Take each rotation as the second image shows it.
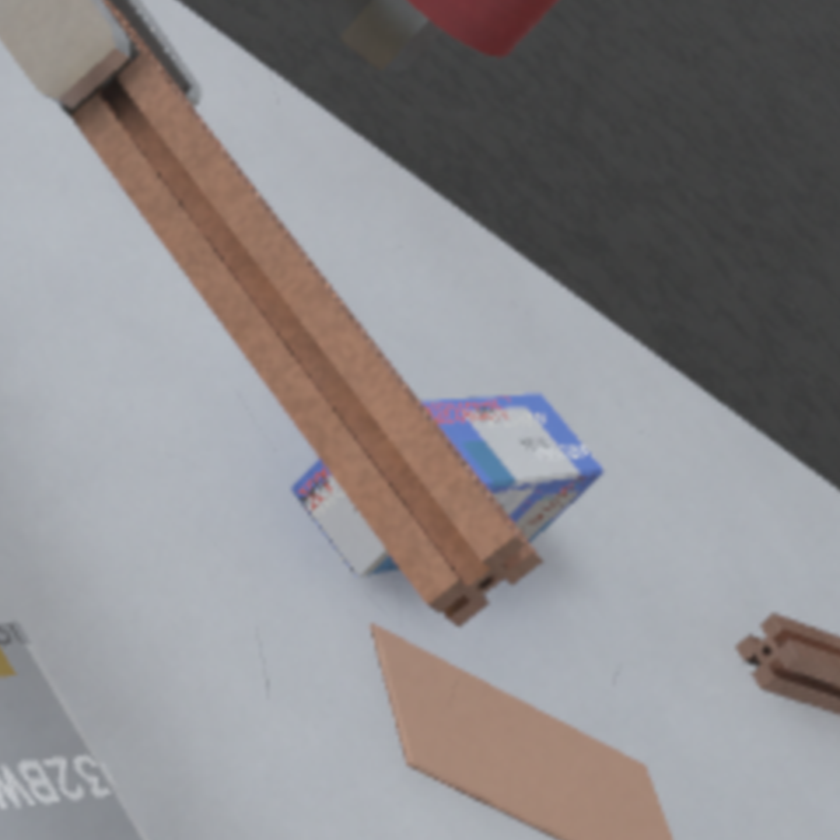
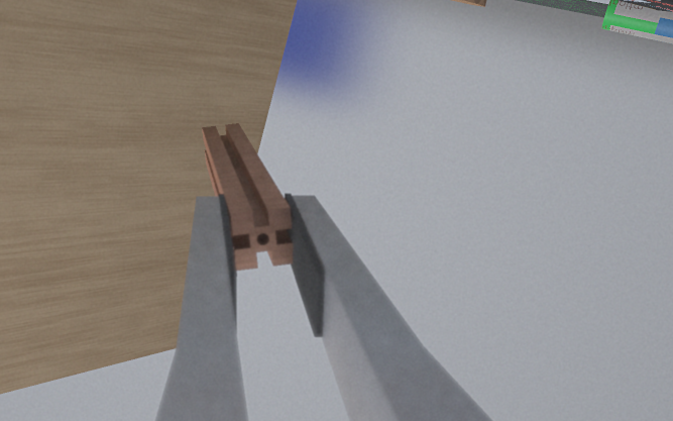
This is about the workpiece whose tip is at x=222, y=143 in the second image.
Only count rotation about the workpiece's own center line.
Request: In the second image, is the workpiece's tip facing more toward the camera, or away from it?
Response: Away
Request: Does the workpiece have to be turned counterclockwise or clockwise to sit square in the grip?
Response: Clockwise
